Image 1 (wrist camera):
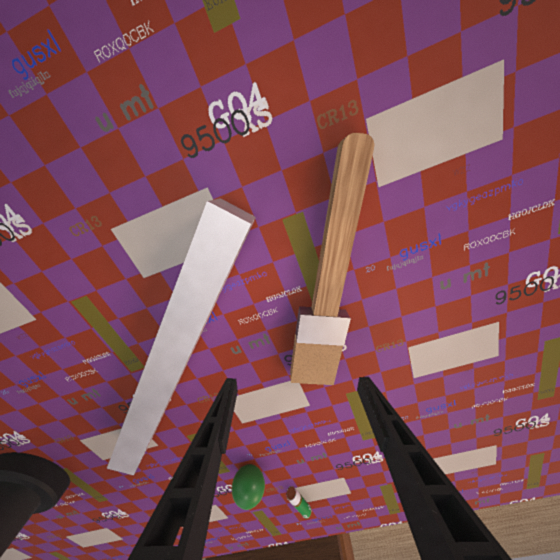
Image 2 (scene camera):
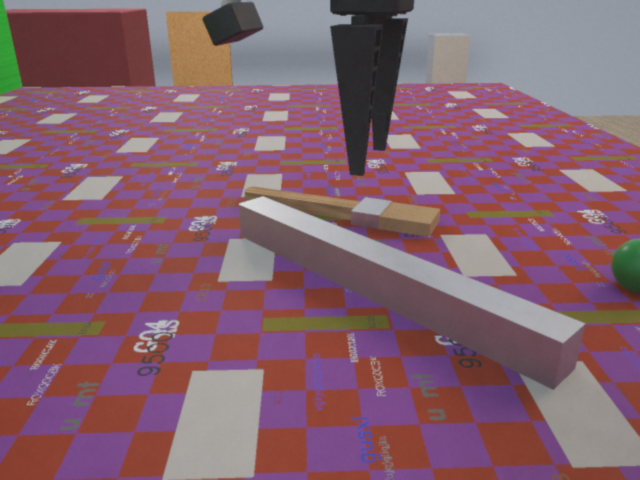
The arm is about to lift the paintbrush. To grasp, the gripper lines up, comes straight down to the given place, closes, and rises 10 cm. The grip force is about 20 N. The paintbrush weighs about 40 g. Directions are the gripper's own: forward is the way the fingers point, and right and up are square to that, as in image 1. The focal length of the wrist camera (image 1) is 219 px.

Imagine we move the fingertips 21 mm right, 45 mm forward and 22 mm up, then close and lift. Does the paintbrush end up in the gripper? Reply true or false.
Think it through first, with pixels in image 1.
Open fingertips: [273, 310] and [369, 309]
Their height above the table: 16 mm
Way in: clear.
Between the pads: nothing. They close 4 mm short of it.
Answer: false
